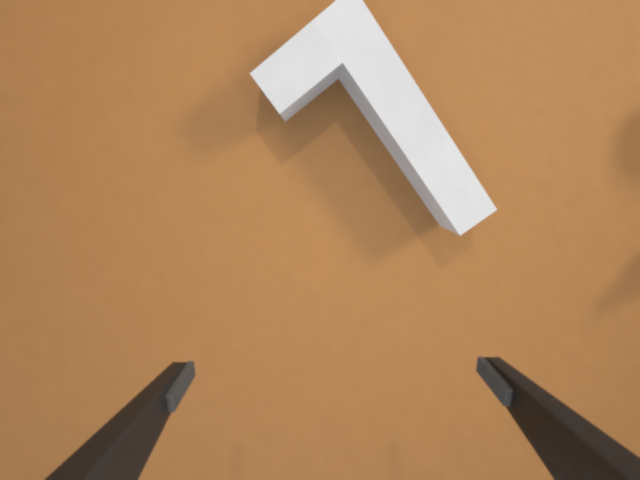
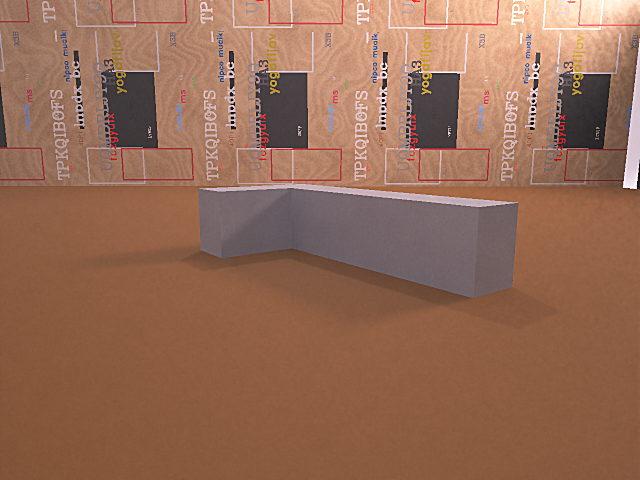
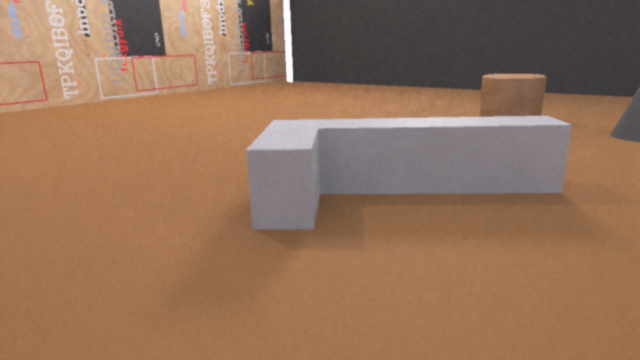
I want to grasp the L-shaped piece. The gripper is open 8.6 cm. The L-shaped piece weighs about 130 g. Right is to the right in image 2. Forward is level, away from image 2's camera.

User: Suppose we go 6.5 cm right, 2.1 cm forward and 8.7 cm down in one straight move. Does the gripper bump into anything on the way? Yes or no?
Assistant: No
